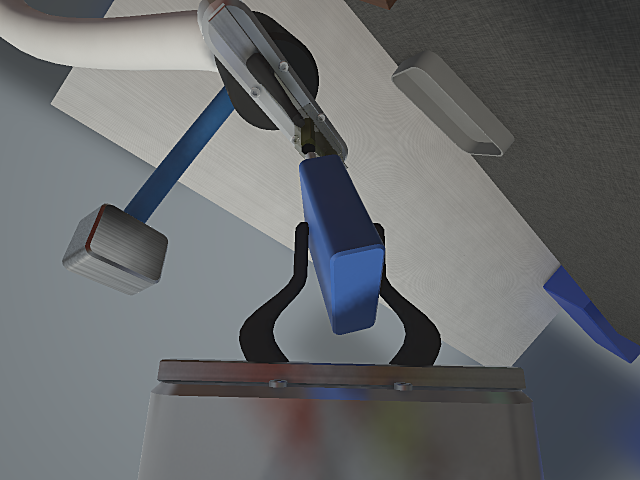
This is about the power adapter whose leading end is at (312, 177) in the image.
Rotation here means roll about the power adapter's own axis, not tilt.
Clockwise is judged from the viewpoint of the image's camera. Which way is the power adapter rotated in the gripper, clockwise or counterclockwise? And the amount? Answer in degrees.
counterclockwise, 2.7 degrees

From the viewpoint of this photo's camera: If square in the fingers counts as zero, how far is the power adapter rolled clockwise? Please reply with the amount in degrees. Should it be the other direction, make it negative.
-2.7

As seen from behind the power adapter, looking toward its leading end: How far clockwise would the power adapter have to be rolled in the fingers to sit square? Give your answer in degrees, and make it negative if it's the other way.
+2.7
